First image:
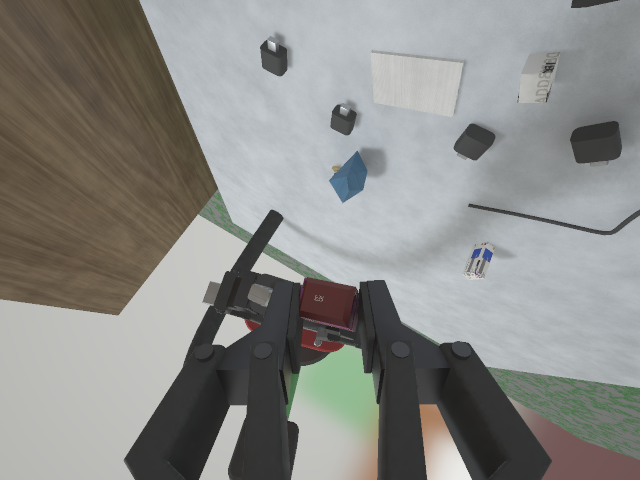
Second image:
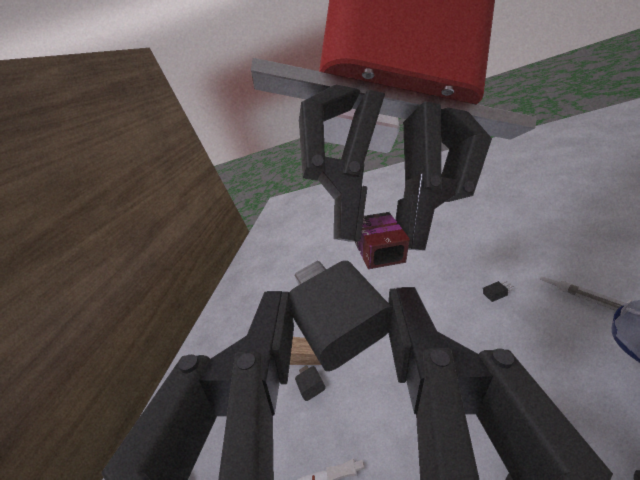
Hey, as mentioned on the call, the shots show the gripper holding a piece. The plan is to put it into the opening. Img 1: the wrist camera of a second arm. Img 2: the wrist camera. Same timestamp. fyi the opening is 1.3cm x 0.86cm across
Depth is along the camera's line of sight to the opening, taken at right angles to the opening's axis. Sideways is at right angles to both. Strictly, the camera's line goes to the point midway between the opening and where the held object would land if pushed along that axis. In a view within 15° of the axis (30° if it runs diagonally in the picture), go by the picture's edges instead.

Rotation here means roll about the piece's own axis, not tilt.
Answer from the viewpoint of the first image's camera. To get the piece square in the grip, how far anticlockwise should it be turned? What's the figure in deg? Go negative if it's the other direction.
+6.7
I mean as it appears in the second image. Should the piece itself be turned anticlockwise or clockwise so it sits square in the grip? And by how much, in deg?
clockwise, 6.7°
